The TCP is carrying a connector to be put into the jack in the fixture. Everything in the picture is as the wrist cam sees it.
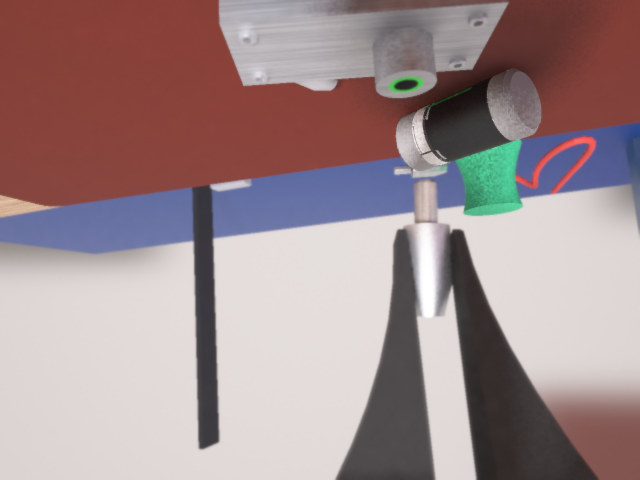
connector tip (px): (425, 181)
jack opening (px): (406, 84)
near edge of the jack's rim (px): (405, 79)
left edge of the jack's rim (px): (393, 86)
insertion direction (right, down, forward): [-0.06, -0.99, 0.15]
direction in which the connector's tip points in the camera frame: [0.00, -0.99, 0.12]
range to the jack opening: 13.8 cm
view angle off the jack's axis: 65°
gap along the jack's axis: 26 mm
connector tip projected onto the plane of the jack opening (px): (415, 78)

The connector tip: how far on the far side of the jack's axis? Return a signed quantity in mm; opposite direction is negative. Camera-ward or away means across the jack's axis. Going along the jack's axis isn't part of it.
-3

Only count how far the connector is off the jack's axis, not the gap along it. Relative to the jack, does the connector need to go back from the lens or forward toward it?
Back from the lens, 3 mm.

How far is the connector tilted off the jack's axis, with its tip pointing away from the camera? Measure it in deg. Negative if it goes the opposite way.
-1

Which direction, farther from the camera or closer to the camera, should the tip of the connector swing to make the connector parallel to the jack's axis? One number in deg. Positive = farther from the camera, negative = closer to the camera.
1

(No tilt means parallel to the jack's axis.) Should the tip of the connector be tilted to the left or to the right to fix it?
The tip should be tilted to the left.
